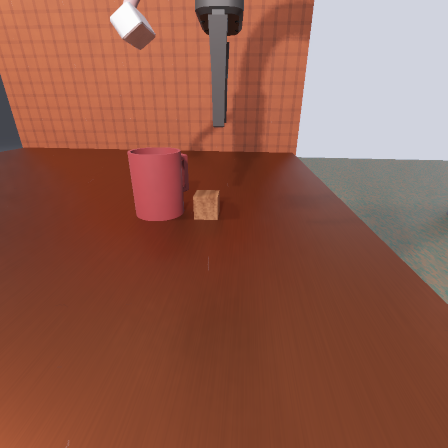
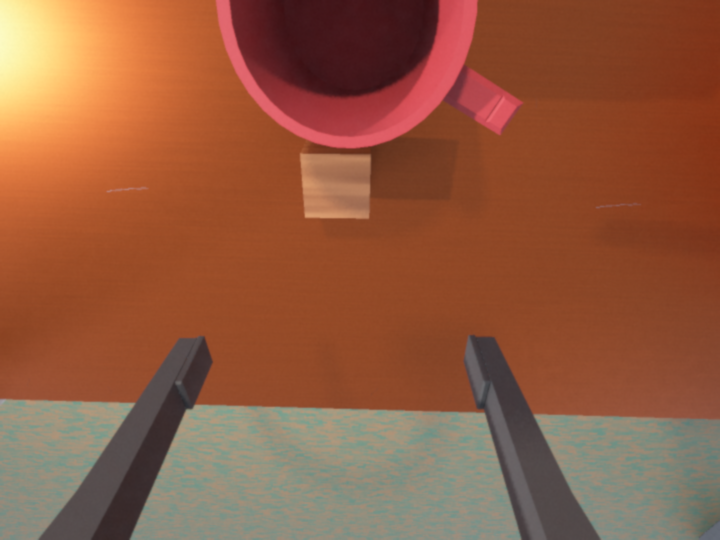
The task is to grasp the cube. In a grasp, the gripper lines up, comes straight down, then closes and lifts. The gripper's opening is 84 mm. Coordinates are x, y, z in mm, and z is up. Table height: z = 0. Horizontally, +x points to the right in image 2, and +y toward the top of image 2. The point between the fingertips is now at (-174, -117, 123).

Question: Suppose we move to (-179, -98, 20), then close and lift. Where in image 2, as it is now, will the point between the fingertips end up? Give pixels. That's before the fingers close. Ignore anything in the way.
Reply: (337, 177)

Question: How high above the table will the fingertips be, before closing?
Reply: 20 mm

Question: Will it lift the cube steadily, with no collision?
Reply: Yes.

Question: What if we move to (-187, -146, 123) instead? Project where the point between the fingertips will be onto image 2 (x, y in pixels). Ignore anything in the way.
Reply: (302, 403)

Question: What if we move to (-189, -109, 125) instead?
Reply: (287, 333)

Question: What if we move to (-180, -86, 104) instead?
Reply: (319, 234)

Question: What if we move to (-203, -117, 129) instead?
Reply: (243, 360)

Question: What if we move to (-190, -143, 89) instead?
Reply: (306, 333)

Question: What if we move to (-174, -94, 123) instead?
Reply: (334, 291)

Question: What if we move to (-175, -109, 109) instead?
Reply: (334, 301)

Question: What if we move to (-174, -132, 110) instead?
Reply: (340, 350)
